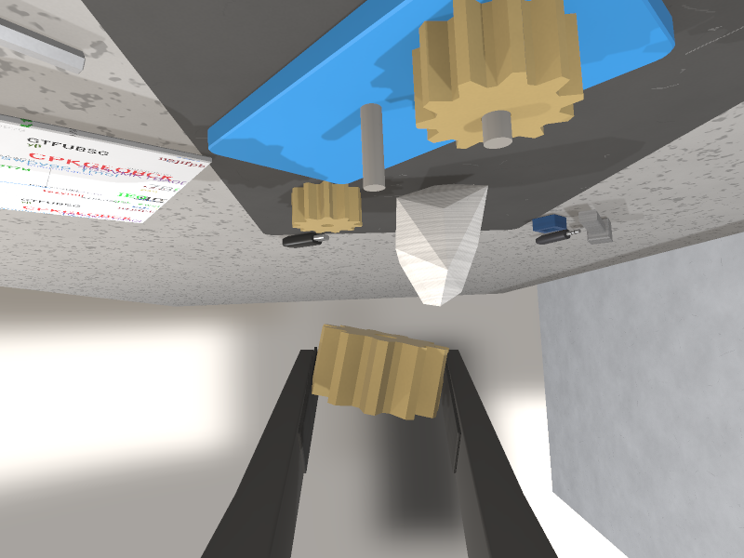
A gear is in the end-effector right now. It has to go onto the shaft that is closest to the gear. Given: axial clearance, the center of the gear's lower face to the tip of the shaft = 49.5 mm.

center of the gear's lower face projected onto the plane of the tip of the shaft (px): (379, 188)
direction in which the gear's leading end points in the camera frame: [0.18, -0.98, 0.04]
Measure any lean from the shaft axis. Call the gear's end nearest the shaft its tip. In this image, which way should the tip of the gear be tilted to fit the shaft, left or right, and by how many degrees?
Left, 13 degrees
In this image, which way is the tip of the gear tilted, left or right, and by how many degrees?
Right, 13 degrees
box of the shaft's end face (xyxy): [363, 184, 385, 191]
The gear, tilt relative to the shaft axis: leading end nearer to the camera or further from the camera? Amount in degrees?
3° nearer
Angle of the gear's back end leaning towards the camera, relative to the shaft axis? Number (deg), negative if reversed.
-3
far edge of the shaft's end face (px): (374, 191)
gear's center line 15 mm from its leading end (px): (377, 381)
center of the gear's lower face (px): (385, 336)
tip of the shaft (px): (374, 188)
